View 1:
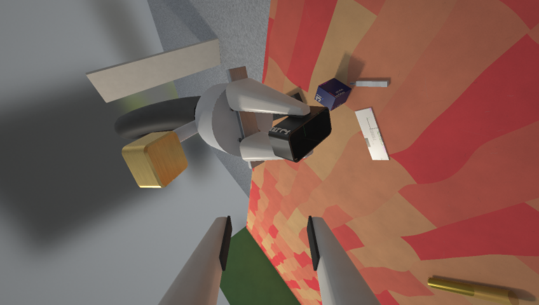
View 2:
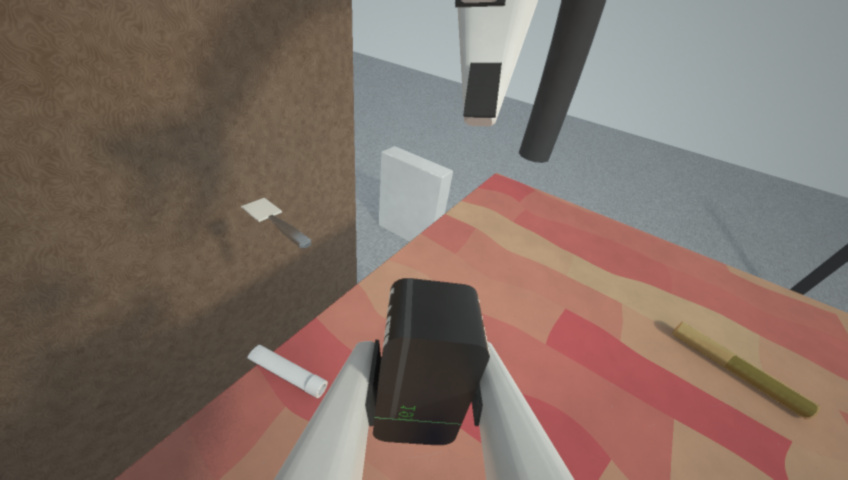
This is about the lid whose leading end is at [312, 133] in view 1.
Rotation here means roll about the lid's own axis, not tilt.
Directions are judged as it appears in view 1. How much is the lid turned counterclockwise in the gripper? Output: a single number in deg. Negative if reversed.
+8

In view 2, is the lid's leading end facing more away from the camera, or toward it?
away

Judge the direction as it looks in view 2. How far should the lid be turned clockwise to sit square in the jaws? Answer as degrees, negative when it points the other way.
-8

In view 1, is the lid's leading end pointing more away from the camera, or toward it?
toward
